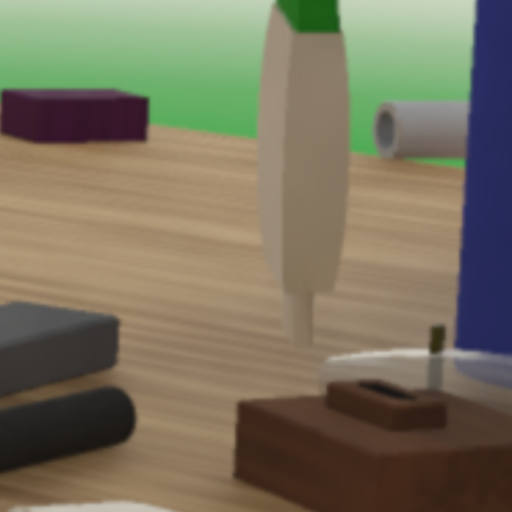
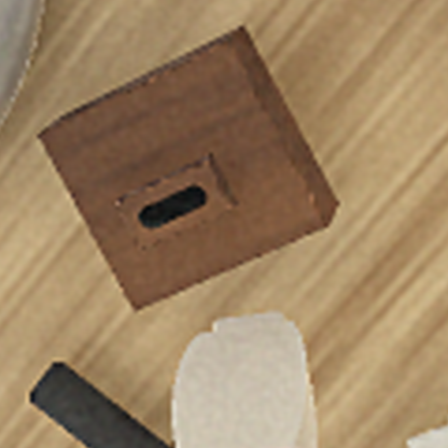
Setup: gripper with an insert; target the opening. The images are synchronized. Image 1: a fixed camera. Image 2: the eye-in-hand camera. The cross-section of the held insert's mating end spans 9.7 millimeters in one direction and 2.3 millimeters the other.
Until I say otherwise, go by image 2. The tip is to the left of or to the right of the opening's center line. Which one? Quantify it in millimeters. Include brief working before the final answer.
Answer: Tip at [250, 322], opening at [172, 207]
Gap along the axis ≈ 8.6 mm
Pushed straight in, it lands at [263, 297]
Its miss has a component of 91.7 px to the right
Scale that way ≈ 7.09 px/mm
Offset = 91.7 / 7.09 = 12.9 mm
Answer: right, 12.9 mm
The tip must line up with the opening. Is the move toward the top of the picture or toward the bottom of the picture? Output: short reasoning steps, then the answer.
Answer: Tip at [250, 322], opening at [172, 207]
Gap along the axis ≈ 8.6 mm
Pushed straight in, it lands at [263, 297]
Its miss has a component of 81.7 px toward the bottom of the picture
Scale that way ≈ 6.86 px/mm
Offset = 81.7 / 6.86 = 11.9 mm
Answer: up
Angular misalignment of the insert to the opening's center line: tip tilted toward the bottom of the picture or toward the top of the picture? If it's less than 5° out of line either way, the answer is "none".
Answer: none
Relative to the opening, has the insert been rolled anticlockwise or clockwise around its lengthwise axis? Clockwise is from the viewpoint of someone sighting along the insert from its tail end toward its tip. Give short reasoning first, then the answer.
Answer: Across its tip, its midline runs from [216, 327] to [284, 318]
Matched to the opening, that would run from [220, 337] to [280, 307]
So it's rolled about 20° clockwise
Answer: clockwise
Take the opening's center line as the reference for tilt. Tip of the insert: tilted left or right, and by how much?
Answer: Left by 11°
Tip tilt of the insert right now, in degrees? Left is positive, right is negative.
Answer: +11°
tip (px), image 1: [296, 335]
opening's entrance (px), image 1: [386, 391]
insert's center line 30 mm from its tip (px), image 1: [304, 88]
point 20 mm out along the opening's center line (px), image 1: [396, 227]
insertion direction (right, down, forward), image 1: [-0.06, 0.99, 0.08]
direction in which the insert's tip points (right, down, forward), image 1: [-0.03, 0.96, 0.27]
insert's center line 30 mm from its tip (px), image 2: [243, 440]
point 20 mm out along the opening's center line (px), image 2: [130, 259]
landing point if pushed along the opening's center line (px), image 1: [291, 407]
